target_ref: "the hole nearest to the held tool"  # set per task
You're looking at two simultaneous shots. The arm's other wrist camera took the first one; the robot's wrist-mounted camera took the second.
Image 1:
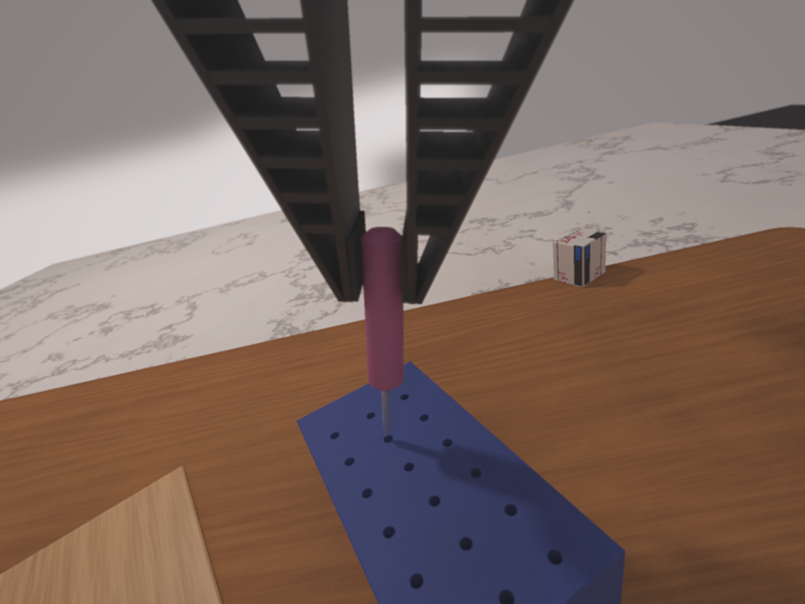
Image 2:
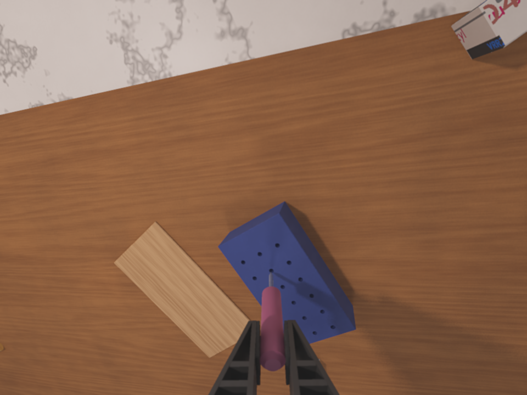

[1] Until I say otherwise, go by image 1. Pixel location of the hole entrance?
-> [388, 438]
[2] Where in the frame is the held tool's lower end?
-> [387, 436]
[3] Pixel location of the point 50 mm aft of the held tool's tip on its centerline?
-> [383, 287]
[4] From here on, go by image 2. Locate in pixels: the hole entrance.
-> [271, 270]
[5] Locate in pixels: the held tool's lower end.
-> [270, 272]
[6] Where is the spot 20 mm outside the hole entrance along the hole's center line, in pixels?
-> [264, 291]
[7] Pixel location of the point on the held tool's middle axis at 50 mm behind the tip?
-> [272, 335]
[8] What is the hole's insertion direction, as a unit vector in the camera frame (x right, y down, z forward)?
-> [0.22, -0.33, 0.92]
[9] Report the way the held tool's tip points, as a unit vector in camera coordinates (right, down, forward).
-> [0.01, -0.29, 0.96]
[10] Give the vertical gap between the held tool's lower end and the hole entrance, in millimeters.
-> 1.5 mm
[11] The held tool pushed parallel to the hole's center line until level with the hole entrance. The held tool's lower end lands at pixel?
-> [271, 271]
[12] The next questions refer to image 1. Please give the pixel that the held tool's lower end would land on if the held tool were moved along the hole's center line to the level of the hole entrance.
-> [388, 439]
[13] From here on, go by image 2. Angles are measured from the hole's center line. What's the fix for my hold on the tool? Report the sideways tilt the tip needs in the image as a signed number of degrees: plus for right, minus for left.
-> 11°
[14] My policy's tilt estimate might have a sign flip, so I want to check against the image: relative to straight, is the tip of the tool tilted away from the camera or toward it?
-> The tip is tilted away from the camera.
